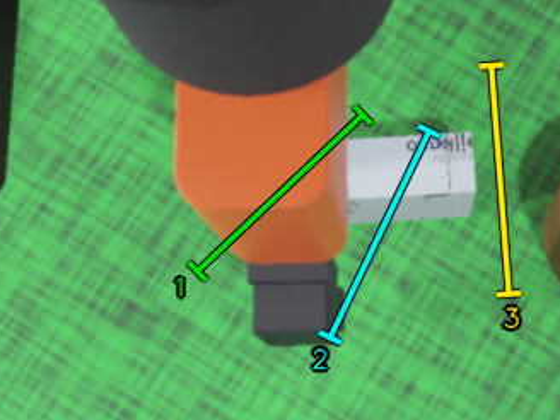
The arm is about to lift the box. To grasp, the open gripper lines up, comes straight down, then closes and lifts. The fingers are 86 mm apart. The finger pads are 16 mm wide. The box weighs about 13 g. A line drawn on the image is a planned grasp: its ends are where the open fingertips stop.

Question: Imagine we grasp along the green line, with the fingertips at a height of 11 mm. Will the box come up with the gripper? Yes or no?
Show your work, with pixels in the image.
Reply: Open fingertips: [197, 271] and [362, 114]
Way in: clear.
The fingers overlap it by 30 mm from their tips.
They only catch its edge, so the first finger pushes it aside.
Answer: No
